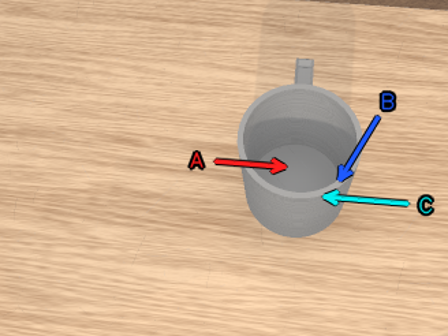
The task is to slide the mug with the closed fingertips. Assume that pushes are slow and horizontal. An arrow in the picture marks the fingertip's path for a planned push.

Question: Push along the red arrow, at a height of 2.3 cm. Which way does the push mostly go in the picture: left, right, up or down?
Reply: right

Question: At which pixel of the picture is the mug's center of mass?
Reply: (297, 160)

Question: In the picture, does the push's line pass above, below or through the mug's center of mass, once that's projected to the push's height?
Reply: Through it

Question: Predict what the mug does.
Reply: It slides along with almost no turn.
